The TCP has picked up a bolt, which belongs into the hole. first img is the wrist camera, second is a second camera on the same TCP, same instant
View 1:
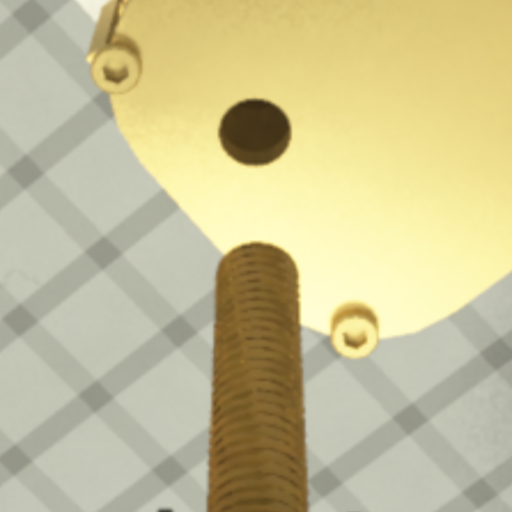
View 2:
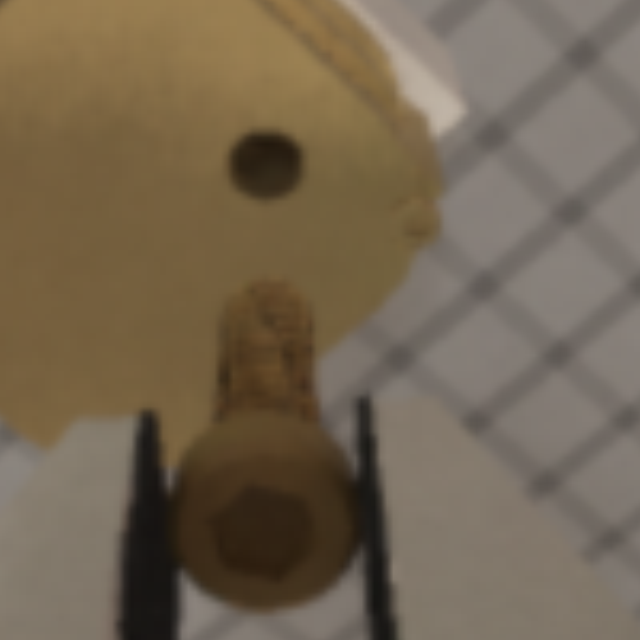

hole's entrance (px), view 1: (255, 132)
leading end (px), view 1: (257, 273)
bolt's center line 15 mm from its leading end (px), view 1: (257, 384)
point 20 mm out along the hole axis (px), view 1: (256, 204)
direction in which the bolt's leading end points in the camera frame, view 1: [0.03, -0.47, 0.88]
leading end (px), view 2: (267, 318)
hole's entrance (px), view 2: (265, 165)
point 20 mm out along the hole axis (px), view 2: (267, 254)
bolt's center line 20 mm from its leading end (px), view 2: (266, 404)
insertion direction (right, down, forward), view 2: [0.00, -0.51, 0.86]
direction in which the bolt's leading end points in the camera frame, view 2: [0.01, -0.32, 0.95]
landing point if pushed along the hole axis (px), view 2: (265, 157)
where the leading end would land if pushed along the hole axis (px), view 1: (254, 140)
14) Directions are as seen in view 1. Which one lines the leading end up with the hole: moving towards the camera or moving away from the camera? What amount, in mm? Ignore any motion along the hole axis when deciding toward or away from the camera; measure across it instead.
1.0 mm towards
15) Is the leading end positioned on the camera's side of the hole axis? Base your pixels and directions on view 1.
no
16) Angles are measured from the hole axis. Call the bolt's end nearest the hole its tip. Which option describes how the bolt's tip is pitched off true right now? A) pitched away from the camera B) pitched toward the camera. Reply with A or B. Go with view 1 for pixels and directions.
B
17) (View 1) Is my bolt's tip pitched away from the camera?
No.
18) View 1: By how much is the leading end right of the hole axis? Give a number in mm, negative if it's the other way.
-0.1
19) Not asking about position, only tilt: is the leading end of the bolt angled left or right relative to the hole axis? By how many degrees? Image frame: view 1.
0.7° right
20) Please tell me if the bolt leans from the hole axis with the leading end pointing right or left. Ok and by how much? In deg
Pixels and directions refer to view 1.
0.7° right
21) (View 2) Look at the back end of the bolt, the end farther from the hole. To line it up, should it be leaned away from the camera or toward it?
Away
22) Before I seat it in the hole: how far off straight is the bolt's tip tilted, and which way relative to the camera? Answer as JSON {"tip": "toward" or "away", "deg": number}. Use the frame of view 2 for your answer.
{"tip": "away", "deg": 11.9}
